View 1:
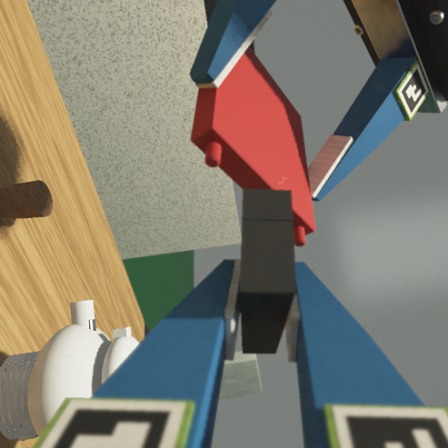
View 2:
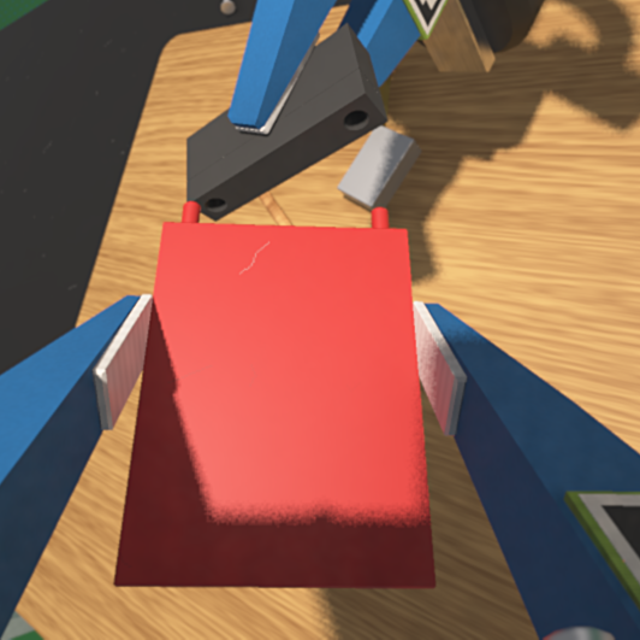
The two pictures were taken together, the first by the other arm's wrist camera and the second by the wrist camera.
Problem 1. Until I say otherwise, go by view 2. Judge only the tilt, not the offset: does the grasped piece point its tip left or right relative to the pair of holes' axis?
right

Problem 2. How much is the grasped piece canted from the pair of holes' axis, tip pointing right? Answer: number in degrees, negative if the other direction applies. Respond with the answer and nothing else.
7

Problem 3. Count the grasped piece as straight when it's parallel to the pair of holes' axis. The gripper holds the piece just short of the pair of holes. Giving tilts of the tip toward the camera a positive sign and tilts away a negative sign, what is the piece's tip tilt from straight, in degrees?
+5°

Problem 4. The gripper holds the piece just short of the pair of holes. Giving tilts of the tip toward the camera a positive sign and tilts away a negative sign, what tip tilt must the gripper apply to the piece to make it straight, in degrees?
-5°

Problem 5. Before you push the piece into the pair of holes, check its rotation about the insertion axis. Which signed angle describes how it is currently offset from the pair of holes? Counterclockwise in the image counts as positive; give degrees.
-38°

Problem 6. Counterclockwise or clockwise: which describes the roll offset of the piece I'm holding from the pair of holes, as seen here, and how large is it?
Clockwise, 38°.

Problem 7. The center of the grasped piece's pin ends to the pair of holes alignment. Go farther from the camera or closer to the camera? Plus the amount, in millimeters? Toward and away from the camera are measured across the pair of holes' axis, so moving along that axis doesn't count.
closer, 0.1 mm
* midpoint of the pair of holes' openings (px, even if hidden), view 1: x=262, y=246
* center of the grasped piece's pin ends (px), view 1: x=261, y=209
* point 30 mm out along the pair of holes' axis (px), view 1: x=262, y=163
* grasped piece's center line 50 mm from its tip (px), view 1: x=260, y=110
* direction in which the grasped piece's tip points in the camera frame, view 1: [0.03, 0.79, -0.61]
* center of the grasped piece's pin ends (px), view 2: x=286, y=207
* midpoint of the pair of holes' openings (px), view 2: x=280, y=166
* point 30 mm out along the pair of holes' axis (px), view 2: x=293, y=272
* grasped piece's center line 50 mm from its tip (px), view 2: x=280, y=431
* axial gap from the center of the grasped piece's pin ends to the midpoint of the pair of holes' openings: 12.5 mm
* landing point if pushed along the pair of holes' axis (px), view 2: x=281, y=166
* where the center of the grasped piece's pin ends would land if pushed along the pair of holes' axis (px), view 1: x=261, y=246
